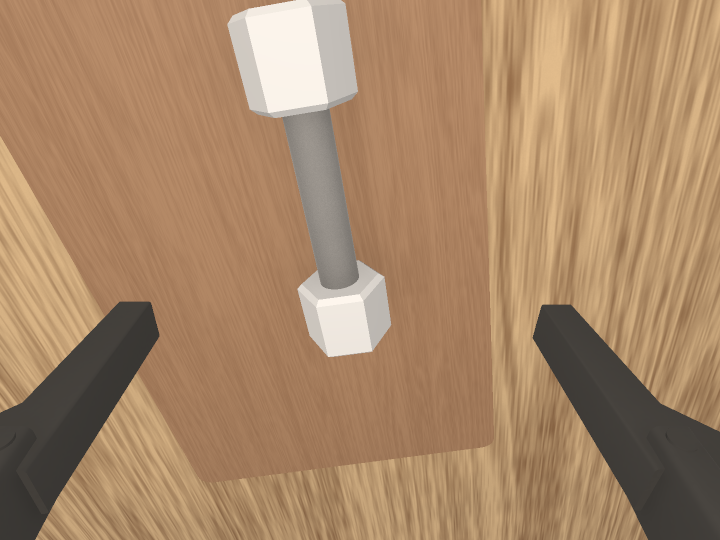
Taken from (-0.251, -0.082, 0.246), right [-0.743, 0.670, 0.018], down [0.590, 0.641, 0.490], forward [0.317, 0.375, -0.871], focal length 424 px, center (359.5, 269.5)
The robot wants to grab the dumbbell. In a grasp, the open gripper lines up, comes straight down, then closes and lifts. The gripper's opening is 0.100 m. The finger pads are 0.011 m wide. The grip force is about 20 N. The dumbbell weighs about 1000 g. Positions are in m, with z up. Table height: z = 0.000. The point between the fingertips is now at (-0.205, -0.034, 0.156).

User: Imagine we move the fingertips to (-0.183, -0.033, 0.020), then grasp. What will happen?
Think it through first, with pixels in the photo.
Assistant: Open fingertips: (232, 198) and (411, 201)
Their height above the table: 0.020 m
Way in: clear.
The fingers overlap it by 0.015 m from their tips.
Width at the pads: 0.026 m
Once gripped, the pads press on it about 10° from head-on.
Weight: about 1000 g
Center of mass: (324, 201), 0.000 m horizontally from the middle of where it's gripped
The pads can hold that.
Answer: It's held firmly, and lifts cleanly.
